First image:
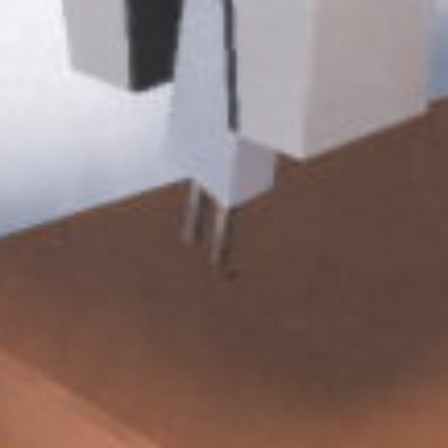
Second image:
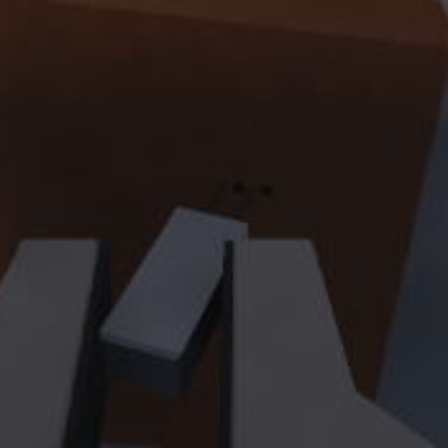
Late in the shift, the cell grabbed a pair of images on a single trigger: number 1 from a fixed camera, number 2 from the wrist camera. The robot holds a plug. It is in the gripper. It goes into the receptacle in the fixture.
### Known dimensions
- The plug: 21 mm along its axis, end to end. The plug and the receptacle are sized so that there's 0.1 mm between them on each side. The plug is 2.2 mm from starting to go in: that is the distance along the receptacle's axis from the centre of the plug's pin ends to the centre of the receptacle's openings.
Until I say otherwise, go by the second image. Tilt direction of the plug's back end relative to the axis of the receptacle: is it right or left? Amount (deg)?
Left, 21°

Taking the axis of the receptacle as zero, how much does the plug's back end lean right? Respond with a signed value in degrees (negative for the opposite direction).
-21

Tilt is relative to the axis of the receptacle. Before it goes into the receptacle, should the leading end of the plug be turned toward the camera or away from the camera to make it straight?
toward

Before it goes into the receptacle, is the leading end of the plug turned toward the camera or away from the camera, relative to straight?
away

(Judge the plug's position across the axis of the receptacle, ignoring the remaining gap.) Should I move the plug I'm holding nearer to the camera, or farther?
I should move it farther.

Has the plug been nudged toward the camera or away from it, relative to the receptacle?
Toward it
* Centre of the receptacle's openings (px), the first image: (220, 268)
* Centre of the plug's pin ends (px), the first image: (205, 252)
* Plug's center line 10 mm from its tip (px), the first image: (223, 126)
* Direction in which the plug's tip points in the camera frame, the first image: [-0.15, 0.85, 0.51]
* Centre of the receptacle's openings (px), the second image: (253, 190)
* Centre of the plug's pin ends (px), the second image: (238, 187)
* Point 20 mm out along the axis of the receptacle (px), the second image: (266, 385)
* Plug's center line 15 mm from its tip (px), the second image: (171, 309)
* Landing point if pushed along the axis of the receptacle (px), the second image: (237, 170)
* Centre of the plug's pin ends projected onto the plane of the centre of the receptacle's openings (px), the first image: (208, 285)
